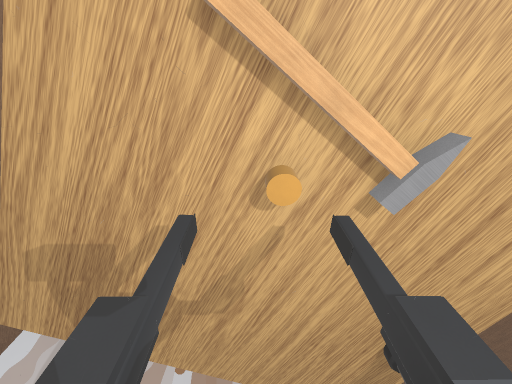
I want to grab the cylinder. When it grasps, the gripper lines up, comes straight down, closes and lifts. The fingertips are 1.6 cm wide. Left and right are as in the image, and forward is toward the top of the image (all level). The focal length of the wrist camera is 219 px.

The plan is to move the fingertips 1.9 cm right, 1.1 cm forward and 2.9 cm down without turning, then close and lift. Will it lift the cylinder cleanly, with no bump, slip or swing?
No
